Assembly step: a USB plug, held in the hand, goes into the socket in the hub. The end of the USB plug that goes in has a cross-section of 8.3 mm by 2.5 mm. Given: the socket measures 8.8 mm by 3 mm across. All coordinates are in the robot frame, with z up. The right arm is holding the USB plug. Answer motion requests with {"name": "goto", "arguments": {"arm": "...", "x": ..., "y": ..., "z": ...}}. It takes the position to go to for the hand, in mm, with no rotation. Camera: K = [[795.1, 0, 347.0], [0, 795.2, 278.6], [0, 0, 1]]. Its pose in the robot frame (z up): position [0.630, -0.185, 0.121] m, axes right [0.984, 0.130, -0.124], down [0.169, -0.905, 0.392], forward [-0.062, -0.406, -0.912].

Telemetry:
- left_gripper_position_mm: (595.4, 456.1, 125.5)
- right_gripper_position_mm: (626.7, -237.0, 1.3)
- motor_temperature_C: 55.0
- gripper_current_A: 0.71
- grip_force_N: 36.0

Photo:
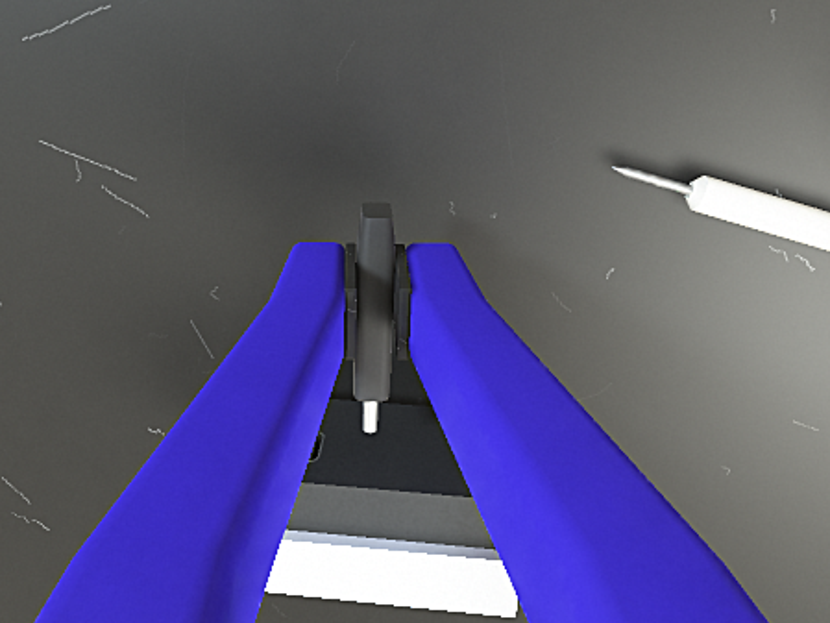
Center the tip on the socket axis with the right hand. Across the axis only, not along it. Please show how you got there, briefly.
Now at (626.7, -237.0, 1.3)
Move by (-10.4, -1.3, -1.9)
x: 626.7 - 10.4 = 616.3
y: -237.0 - 1.3 = -238.3
z: 1.3 - 1.9 = -0.6
Answer: {"name": "goto", "arguments": {"arm": "right", "x": 616.3, "y": -238.3, "z": -0.6}}
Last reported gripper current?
0.71 A
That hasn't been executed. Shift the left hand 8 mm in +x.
{"name": "goto", "arguments": {"arm": "left", "x": 603.4, "y": 456.1, "z": 125.5}}
